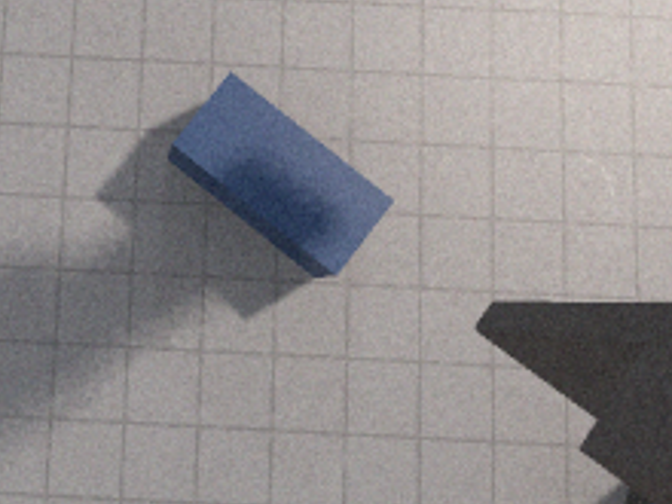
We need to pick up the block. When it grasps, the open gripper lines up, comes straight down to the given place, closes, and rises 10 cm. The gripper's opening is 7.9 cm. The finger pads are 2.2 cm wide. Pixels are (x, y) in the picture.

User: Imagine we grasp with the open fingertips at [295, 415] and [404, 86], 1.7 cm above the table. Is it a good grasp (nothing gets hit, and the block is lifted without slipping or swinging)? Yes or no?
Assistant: Yes
